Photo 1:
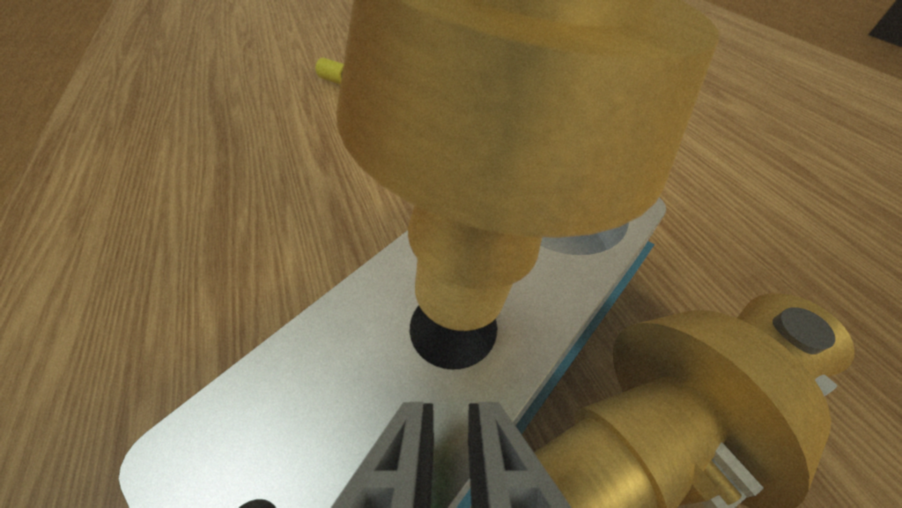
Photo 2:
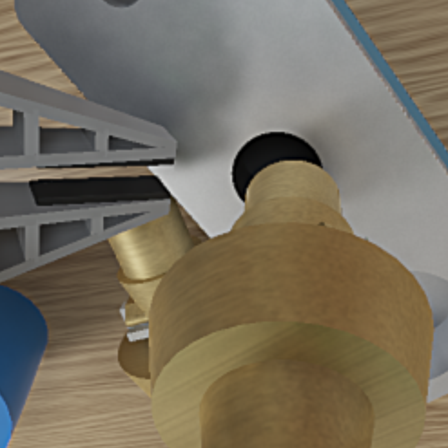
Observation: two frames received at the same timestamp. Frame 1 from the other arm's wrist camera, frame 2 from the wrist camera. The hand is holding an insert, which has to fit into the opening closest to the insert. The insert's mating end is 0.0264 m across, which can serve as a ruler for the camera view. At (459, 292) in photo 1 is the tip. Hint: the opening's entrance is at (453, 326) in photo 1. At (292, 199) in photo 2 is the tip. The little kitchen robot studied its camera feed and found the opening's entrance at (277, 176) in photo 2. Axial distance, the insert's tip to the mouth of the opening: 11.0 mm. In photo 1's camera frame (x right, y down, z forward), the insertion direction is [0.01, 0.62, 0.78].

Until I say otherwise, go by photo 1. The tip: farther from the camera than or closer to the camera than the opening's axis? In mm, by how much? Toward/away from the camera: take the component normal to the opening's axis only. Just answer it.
Farther, 5 mm

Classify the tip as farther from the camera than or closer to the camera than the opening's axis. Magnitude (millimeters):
Farther, 5 mm

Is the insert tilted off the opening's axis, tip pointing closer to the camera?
Yes
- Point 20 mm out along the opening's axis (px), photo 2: (273, 203)
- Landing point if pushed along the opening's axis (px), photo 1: (459, 311)
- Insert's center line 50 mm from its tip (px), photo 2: (289, 323)

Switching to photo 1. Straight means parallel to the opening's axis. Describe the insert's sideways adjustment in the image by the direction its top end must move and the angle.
Left, 8°

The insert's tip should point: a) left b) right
b

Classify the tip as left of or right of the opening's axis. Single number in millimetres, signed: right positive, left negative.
2

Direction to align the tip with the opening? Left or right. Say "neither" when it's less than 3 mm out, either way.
neither
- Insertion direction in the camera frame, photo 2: [0.09, -0.44, 0.89]
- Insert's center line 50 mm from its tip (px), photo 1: (497, 142)
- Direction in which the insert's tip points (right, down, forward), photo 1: [-0.13, 0.65, 0.75]
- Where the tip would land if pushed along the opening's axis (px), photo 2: (294, 185)

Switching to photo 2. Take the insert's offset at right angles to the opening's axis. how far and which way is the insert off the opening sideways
5 mm right
